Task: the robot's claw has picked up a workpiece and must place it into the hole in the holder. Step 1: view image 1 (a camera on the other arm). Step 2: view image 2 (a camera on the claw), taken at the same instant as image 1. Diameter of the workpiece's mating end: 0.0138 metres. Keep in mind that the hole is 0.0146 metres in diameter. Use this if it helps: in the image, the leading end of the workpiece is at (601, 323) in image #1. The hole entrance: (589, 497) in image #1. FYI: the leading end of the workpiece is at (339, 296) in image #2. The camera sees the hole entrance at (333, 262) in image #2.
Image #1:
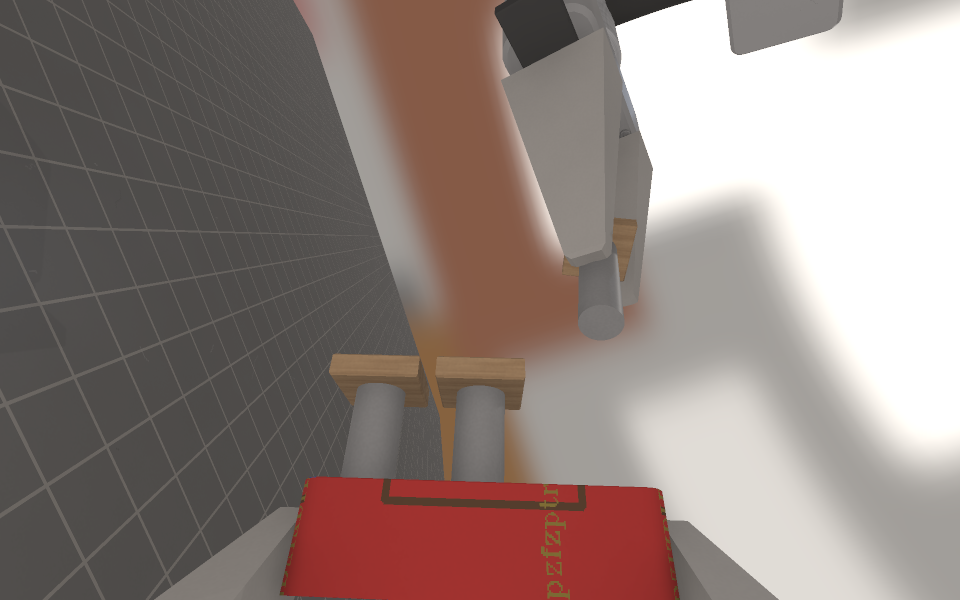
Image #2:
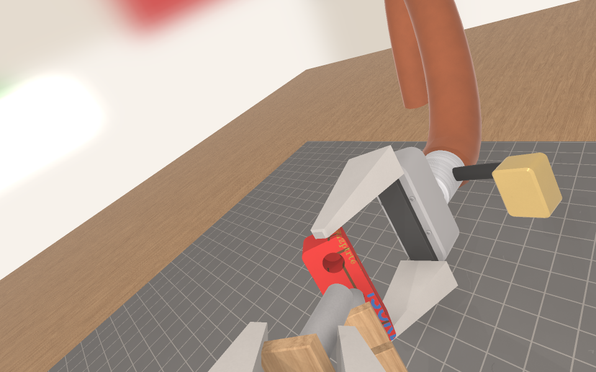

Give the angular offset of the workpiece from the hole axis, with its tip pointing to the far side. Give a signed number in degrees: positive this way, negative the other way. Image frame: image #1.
-21.6

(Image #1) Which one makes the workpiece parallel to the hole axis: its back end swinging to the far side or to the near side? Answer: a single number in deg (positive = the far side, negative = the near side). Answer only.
-21.6

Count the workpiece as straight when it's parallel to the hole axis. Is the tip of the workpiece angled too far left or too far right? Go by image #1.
Too far left

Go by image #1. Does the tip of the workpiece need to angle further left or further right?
Further right
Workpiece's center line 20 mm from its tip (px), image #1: (599, 286)
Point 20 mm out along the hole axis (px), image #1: (583, 420)
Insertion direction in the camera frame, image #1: [-0.03, 0.84, -0.54]
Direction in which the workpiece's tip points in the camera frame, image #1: [-0.17, 0.59, -0.79]
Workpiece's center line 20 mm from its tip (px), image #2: (325, 324)
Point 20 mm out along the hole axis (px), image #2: (335, 279)
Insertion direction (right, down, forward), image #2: [0.05, -0.22, 0.97]
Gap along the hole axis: 49.4 mm
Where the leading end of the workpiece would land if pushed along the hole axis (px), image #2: (333, 251)
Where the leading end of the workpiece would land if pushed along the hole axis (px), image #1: (621, 495)
